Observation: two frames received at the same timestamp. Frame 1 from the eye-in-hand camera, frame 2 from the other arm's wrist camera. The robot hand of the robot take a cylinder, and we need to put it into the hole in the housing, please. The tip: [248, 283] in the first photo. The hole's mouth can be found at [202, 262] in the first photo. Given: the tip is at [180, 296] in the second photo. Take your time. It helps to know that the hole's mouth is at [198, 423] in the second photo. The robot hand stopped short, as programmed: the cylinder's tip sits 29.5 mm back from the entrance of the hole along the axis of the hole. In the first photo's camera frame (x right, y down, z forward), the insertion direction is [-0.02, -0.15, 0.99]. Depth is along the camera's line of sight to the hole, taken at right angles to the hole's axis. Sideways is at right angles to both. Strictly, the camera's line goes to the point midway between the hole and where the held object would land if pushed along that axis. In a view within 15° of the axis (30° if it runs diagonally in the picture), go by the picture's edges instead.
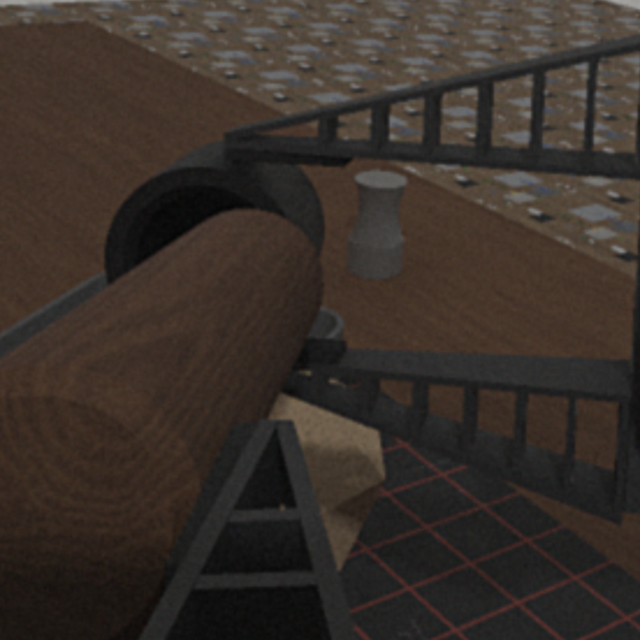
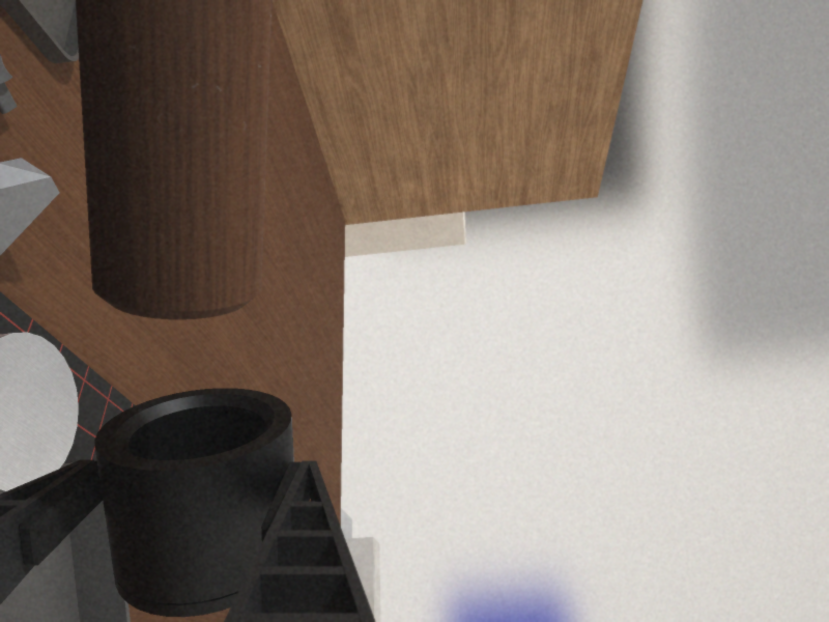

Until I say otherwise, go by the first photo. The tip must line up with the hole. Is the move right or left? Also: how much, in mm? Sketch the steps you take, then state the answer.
Tip at [248, 283], hole at [202, 262]
Gap along the axis ≈ 29.5 mm
Pushed straight in, it lands at [282, 240]
Its miss has a component of 81.6 px right
Scale that way ≈ 5.34 px/mm
Offset = 81.6 / 5.34 = 15.3 mm
Final answer: Left, 15.3 mm
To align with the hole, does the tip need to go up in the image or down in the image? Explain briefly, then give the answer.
Tip at [248, 283], hole at [202, 262]
Gap along the axis ≈ 29.5 mm
Pushed straight in, it lands at [282, 240]
Its miss has a component of 21.5 px up in the image
Scale that way ≈ 5.18 px/mm
Offset = 21.5 / 5.18 = 4.2 mm
Final answer: Down
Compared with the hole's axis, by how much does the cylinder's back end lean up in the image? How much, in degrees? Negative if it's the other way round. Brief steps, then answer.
Tip at [248, 283]
50 mm back along its center line: [192, 348]
If it were straight, that would be at [163, 390]
The difference has a component of 41.0 px up in the image
At about 7.5 px/mm, that's 41.0 / 7.5 = 5.5 mm
Its back end leans asin(5.5 / 50) = 6° that way, so its tip points down in the image
Final answer: 6
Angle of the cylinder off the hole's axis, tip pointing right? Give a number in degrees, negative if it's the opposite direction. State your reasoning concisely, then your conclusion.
Tip at [248, 283]
50 mm back along its center line: [192, 348]
If it were straight, that would be at [163, 390]
The difference has a component of 29.6 px right
At about 7.85 px/mm, that's 29.6 / 7.85 = 3.8 mm
Its back end leans asin(3.8 / 50) = 4° that way, so its tip points left
Final answer: -4
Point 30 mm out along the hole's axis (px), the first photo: [156, 309]
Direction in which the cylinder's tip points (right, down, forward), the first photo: [-0.09, -0.04, 0.99]
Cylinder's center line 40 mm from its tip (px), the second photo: [178, 26]
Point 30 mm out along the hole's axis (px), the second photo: [183, 275]
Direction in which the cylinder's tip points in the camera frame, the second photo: [-0.12, 0.94, 0.32]
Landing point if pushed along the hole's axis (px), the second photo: [197, 460]
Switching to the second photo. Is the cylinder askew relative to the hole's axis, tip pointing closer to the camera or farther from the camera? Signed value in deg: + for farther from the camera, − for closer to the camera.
6
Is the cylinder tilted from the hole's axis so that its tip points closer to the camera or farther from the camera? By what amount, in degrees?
Farther, 6°
